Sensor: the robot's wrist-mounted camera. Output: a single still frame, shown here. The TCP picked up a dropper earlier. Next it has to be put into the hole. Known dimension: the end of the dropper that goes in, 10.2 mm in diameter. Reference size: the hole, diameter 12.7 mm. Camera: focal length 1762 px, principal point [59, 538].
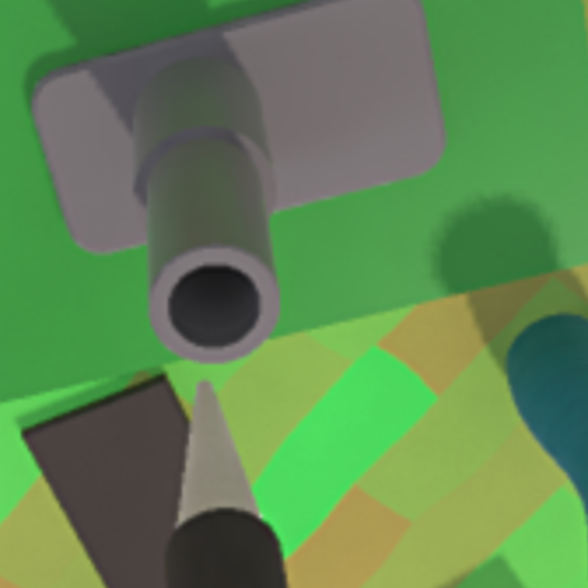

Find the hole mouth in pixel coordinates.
[214, 306]
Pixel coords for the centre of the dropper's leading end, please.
[204, 387]
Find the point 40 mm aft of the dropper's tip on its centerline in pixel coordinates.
[223, 560]
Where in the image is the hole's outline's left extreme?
[167, 310]
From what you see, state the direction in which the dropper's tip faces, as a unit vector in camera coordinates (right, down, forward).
[0.02, -0.52, 0.85]
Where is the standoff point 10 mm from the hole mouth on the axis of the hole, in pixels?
[217, 340]
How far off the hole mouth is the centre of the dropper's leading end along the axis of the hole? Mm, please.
25.8 mm
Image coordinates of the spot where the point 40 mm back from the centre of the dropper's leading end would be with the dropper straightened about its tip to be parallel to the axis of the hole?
[217, 569]
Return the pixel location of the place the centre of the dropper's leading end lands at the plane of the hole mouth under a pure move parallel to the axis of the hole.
[198, 296]
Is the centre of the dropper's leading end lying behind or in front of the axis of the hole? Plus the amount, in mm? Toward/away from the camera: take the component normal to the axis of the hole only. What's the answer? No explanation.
in front, 1.7 mm
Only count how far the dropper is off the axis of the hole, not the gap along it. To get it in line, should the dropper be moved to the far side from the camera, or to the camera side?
To the far side from the camera, 1.7 mm.
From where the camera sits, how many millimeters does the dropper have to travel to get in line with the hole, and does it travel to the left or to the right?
2.0 mm, to the right
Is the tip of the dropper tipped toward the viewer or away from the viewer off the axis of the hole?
away
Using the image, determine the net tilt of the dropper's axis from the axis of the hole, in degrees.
2°
